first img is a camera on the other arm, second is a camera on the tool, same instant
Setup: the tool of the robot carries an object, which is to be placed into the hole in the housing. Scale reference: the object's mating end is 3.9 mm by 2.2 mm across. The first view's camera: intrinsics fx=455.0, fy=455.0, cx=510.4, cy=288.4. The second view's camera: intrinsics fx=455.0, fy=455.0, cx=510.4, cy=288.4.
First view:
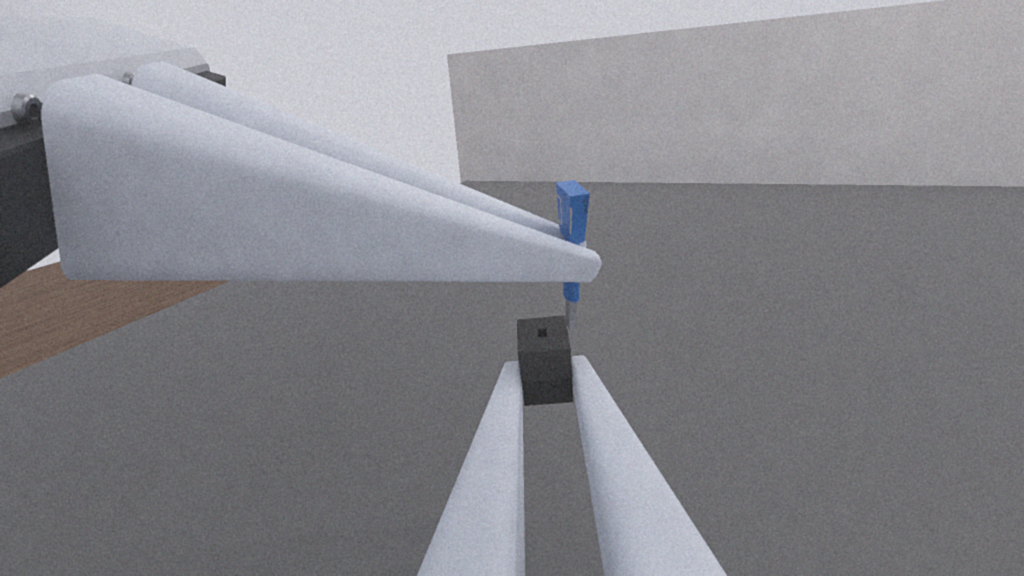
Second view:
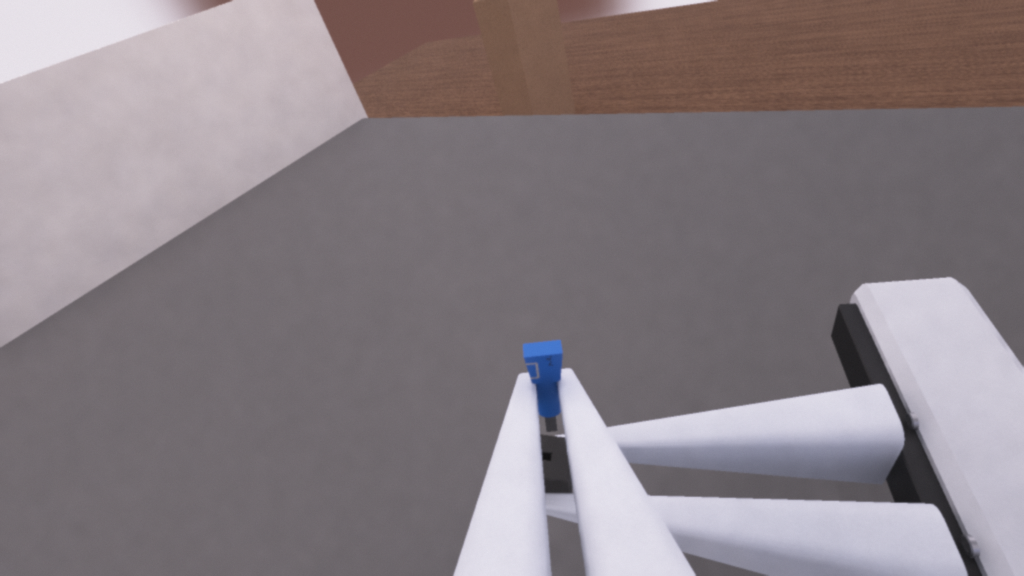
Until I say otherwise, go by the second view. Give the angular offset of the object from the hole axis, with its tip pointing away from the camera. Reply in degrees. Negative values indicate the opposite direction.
-2.6
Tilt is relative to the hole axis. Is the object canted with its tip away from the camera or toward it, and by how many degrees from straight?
Tip toward the camera, 2.6°
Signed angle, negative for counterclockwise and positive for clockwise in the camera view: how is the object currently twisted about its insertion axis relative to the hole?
-13.0°
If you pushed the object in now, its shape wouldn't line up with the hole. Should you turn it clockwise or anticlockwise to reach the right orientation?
Turn it clockwise.
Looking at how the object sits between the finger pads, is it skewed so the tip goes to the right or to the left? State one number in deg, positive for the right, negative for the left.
0.0
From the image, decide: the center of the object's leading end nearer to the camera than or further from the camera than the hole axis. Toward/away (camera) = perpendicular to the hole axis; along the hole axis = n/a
Further
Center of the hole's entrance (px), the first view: (542, 332)
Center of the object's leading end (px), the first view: (570, 325)
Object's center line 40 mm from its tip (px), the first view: (572, 202)
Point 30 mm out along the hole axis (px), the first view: (534, 247)
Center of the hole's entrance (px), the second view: (545, 455)
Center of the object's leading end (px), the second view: (551, 428)
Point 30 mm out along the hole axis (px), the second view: (536, 411)
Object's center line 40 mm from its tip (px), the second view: (543, 357)
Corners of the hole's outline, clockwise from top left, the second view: (539, 451), (551, 452), (550, 460), (538, 459)
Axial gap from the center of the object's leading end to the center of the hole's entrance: 2.8 mm
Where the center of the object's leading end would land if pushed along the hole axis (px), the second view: (552, 432)
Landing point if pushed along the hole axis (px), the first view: (571, 333)
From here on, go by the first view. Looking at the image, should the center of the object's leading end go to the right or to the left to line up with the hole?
Left
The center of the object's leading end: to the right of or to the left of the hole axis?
Right
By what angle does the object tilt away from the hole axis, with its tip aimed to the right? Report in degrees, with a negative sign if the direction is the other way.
-2.8
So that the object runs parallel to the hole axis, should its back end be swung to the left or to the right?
Left
